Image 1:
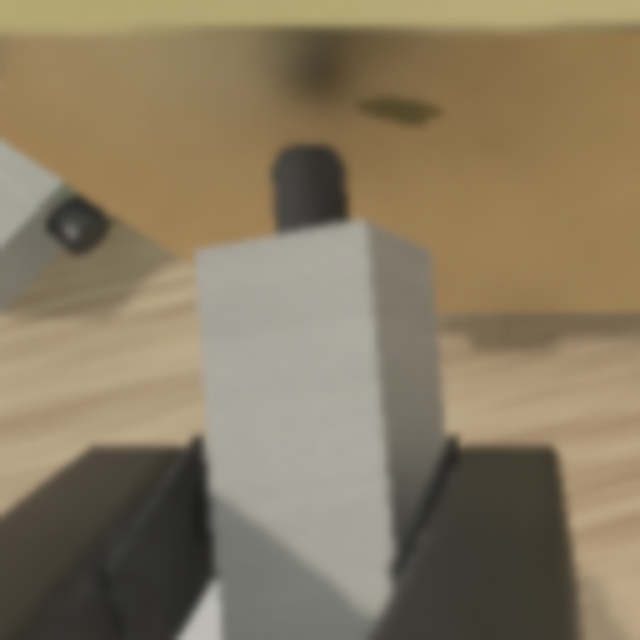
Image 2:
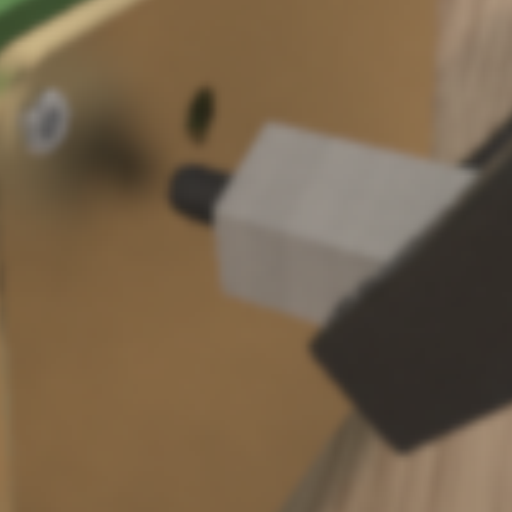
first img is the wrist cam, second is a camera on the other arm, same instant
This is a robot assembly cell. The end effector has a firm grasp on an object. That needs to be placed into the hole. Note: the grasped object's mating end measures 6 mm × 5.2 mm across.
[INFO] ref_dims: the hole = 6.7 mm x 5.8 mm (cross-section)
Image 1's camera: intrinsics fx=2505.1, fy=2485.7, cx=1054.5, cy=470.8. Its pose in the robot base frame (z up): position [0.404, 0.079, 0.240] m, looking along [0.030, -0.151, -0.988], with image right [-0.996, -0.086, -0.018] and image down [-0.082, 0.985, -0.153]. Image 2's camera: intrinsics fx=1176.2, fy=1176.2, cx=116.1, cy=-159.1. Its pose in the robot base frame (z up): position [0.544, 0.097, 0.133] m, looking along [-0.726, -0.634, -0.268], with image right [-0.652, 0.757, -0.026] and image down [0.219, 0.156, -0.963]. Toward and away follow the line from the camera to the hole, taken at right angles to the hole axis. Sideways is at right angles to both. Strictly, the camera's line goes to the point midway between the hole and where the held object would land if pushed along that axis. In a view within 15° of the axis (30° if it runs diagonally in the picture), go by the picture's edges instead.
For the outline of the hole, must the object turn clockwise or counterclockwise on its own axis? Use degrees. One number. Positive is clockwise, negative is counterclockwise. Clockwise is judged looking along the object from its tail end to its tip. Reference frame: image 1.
11.4
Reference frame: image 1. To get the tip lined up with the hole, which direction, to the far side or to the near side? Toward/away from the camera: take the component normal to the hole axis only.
near side
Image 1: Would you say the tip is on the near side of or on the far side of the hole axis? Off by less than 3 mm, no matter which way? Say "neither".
far side
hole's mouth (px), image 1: [399, 110]
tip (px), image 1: [307, 152]
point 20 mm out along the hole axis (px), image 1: [387, 392]
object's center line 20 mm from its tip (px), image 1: [328, 427]
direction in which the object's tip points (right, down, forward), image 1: [-0.12, -0.98, 0.15]
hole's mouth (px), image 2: [200, 113]
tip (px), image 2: [176, 186]
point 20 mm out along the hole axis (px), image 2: [384, 171]
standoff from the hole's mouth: 1.9 mm
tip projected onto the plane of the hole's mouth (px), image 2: [160, 180]
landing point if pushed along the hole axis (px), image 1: [308, 126]
